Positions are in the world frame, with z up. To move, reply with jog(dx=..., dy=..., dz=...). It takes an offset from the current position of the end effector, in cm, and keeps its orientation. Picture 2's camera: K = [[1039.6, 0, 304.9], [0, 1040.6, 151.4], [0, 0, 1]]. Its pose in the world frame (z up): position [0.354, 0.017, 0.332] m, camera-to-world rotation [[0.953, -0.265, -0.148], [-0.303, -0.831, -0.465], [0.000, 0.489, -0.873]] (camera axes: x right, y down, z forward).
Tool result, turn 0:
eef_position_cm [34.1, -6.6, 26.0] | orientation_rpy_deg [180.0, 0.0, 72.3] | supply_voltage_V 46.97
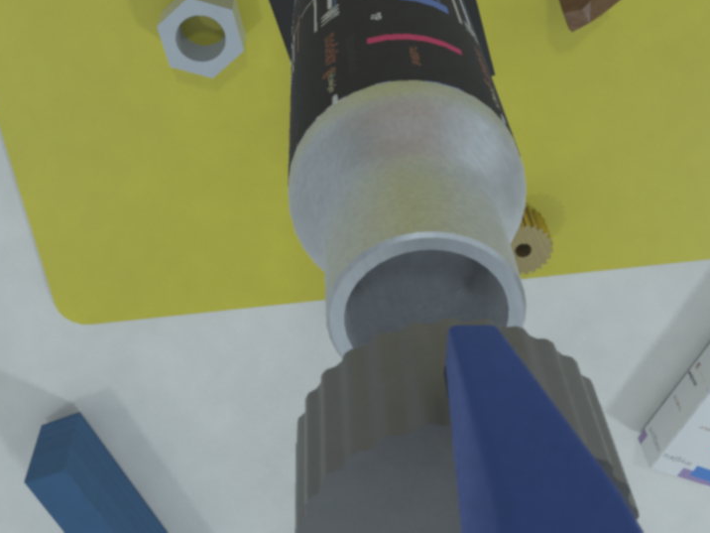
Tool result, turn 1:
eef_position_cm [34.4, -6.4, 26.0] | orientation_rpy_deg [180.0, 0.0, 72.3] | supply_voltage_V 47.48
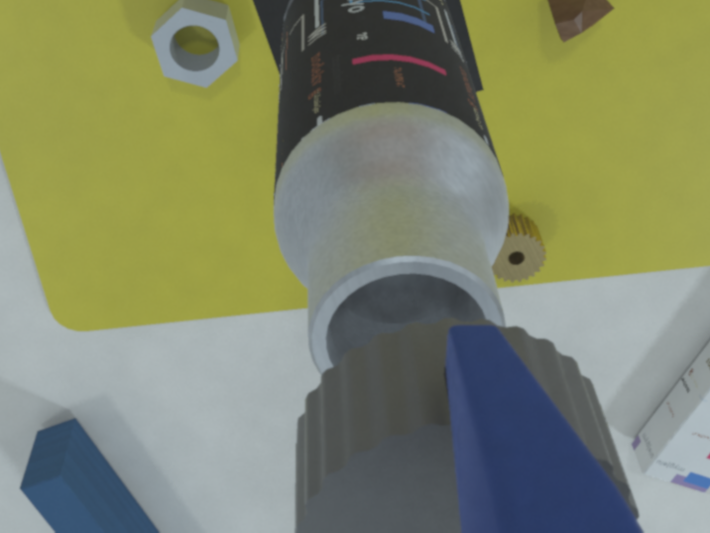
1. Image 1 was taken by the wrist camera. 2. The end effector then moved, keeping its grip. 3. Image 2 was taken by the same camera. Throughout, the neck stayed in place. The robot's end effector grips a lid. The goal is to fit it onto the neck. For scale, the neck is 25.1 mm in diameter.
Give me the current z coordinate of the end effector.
26.0
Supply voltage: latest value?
47.48 V
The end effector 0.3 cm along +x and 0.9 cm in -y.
jog(dx=0.3, dy=-0.9, dz=0.0)
